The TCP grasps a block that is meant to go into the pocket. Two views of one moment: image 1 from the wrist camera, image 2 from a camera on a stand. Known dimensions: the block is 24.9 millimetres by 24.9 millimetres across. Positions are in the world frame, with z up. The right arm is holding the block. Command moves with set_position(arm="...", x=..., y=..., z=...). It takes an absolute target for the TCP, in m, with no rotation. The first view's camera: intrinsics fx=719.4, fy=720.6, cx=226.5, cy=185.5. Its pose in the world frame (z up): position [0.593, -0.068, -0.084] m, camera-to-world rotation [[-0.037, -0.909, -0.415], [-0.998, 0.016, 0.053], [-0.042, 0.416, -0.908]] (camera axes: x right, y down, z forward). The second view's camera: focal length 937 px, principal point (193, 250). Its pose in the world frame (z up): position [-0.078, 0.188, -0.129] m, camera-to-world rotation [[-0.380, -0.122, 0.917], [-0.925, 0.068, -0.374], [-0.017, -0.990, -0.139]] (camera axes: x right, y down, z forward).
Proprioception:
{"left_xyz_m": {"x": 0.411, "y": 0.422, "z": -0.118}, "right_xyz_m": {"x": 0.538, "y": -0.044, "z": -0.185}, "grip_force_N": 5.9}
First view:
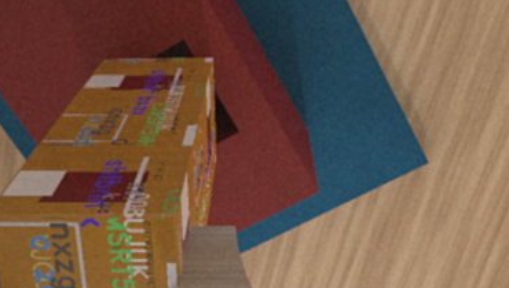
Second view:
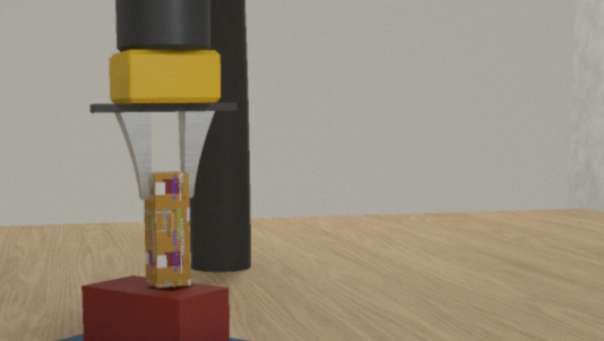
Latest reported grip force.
5.9 N
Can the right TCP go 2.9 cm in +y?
set_position(arm="right", x=0.538, y=-0.015, z=-0.185)
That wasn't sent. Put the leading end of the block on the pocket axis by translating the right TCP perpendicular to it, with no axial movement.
set_position(arm="right", x=0.537, y=-0.045, z=-0.185)
